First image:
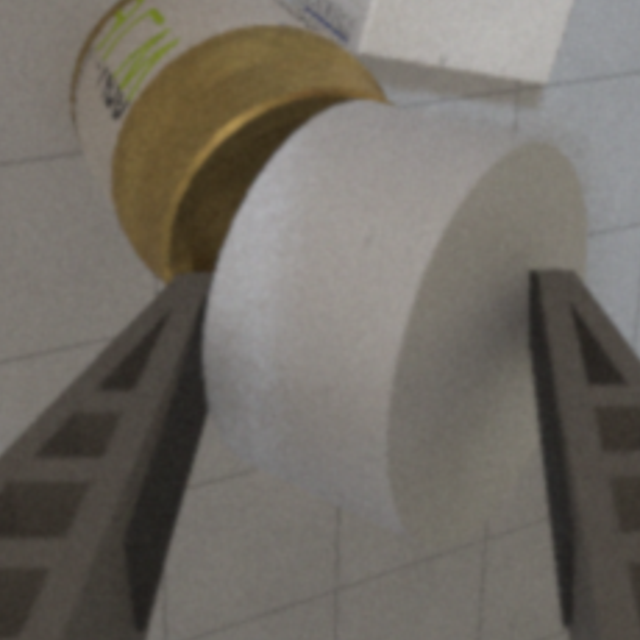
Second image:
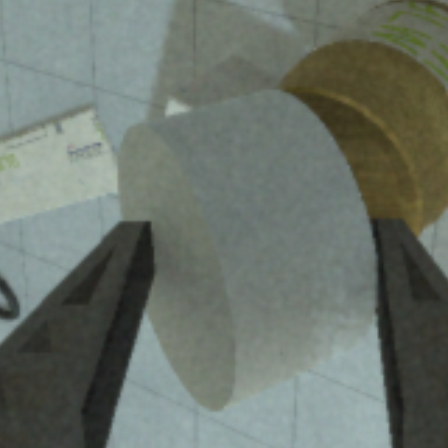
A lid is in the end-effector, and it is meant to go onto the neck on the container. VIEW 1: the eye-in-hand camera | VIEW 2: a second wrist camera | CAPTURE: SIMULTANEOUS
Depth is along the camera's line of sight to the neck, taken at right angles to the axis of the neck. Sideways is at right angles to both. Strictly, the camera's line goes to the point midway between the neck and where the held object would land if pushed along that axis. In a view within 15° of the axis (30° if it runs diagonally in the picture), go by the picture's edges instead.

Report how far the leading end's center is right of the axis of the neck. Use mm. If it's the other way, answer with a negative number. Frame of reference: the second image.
+1.0
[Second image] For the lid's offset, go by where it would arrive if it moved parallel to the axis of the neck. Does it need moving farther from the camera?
Yes.
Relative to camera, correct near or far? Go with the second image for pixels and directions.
Far
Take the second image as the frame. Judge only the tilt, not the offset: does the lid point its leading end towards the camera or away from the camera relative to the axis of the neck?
towards
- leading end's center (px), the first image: (329, 280)
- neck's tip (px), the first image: (310, 229)
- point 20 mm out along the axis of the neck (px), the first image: (375, 309)
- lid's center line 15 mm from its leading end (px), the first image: (438, 318)
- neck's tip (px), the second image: (320, 187)
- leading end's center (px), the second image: (300, 217)
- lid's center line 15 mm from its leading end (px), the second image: (217, 247)
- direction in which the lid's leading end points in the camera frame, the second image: [0.85, -0.19, 0.49]
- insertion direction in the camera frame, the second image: [0.45, -0.30, 0.84]
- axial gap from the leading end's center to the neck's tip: 11.1 mm
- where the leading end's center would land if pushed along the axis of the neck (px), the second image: (329, 186)
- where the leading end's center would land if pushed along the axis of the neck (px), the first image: (296, 237)
